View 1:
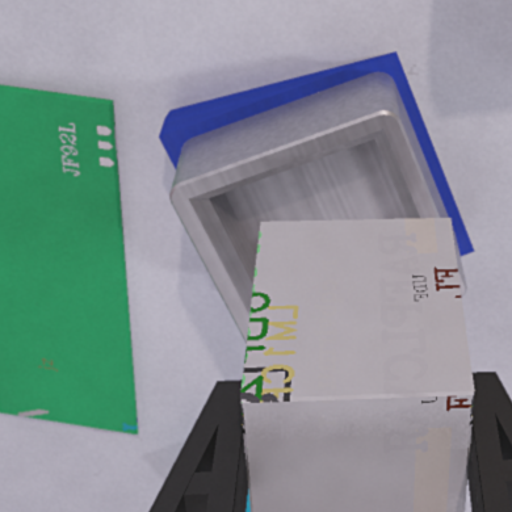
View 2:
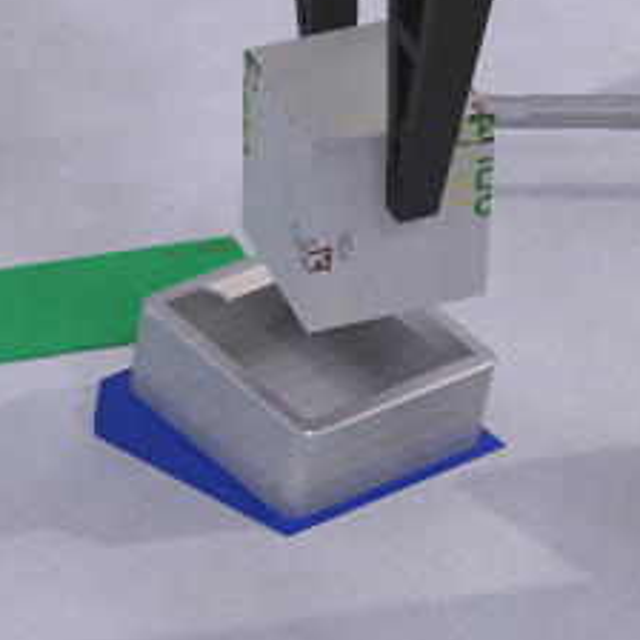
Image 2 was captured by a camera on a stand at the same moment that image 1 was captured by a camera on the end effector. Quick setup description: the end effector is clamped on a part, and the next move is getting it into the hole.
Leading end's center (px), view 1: (357, 288)
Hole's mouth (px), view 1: (324, 246)
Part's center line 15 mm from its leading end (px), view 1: (357, 375)
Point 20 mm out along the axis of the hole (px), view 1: (324, 331)
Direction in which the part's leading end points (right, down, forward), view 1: [-0.07, -0.51, 0.86]
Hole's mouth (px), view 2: (319, 327)
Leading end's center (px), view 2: (362, 262)
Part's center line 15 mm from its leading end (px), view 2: (365, 168)
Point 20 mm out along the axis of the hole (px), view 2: (344, 205)
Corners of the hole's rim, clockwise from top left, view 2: (184, 305), (328, 250), (455, 349), (310, 408)
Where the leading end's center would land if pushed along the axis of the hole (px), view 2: (345, 345)
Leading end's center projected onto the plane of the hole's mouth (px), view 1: (353, 233)
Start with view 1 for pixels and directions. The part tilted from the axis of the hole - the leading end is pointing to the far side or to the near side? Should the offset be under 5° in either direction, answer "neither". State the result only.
Near side
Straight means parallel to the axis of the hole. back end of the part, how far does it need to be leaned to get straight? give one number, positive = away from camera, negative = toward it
-8°
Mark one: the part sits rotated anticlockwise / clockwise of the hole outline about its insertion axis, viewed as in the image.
clockwise
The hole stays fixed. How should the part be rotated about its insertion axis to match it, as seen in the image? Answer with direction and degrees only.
counterclockwise 20 degrees
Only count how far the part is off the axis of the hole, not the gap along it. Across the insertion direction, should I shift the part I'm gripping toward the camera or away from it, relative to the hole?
I should shift it away from the camera.
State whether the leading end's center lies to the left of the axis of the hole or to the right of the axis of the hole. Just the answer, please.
Right
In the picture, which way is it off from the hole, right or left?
right
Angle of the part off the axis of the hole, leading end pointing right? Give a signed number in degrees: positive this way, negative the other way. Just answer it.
2
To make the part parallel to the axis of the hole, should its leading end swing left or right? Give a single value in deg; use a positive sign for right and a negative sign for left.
-2
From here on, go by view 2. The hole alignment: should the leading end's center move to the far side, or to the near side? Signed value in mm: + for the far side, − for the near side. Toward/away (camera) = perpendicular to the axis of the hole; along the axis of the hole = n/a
3
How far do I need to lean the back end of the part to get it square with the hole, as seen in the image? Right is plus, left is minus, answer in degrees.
8°
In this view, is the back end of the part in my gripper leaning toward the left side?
Yes
